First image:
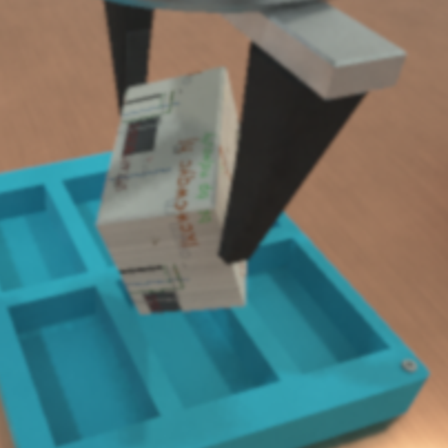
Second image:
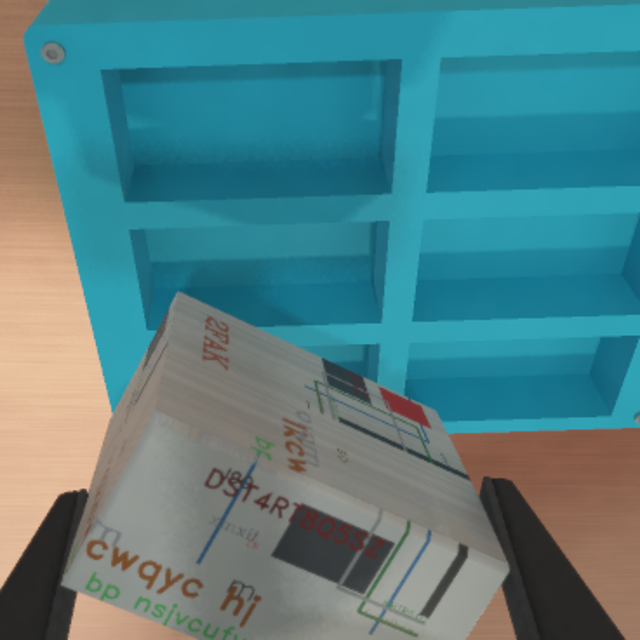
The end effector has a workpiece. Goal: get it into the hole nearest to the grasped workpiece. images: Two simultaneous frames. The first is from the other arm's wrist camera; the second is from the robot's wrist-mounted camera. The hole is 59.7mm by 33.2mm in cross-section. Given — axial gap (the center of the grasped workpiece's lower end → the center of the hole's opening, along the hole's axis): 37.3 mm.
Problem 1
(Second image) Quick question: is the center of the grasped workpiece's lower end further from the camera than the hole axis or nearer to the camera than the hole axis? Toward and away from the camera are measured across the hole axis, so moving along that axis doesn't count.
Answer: Nearer

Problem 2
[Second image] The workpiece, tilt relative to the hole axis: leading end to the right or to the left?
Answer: Left

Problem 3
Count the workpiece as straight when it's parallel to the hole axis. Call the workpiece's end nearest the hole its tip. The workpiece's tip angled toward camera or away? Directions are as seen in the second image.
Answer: away

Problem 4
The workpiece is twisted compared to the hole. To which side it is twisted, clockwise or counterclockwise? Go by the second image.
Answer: Clockwise

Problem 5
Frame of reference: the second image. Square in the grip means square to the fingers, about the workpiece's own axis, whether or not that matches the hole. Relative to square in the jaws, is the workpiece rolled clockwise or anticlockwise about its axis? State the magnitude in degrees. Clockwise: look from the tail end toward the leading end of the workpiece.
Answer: Clockwise, 30 degrees
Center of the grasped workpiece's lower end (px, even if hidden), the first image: (198, 238)
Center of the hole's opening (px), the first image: (191, 326)
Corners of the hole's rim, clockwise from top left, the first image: (115, 280), (197, 260), (281, 380), (184, 409)
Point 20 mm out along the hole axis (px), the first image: (198, 284)
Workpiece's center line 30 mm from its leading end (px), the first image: (172, 162)
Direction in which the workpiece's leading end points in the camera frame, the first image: [0.36, 0.61, 0.70]
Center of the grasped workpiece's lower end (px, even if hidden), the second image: (274, 412)
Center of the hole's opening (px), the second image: (261, 278)
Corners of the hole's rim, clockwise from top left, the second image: (128, 229), (389, 220), (381, 323), (147, 330)
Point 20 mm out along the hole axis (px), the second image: (262, 345)
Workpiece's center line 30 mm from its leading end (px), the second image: (286, 534)
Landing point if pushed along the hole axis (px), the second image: (271, 274)
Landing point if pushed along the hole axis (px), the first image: (185, 323)
